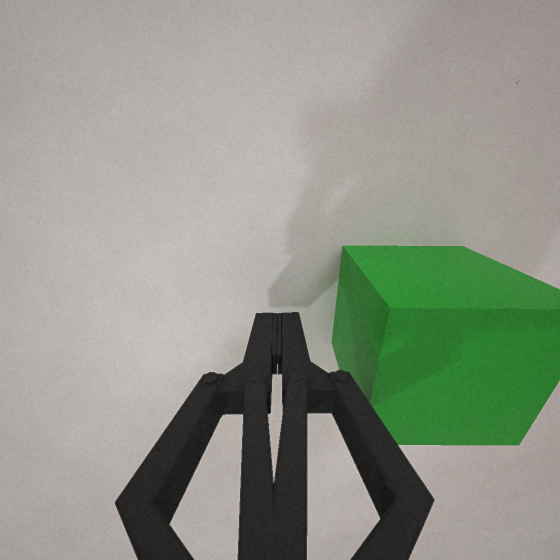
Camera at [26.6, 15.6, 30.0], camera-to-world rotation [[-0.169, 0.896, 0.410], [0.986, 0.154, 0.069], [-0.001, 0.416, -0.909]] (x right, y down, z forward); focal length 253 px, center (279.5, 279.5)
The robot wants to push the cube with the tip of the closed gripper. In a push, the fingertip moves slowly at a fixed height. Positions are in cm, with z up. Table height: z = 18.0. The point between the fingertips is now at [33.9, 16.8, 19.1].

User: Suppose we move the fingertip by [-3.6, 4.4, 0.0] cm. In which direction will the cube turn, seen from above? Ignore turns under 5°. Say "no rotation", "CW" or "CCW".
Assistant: CW

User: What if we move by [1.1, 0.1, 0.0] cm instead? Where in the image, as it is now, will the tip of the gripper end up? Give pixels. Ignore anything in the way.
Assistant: [275, 339]

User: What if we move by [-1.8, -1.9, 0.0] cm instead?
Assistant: [244, 284]
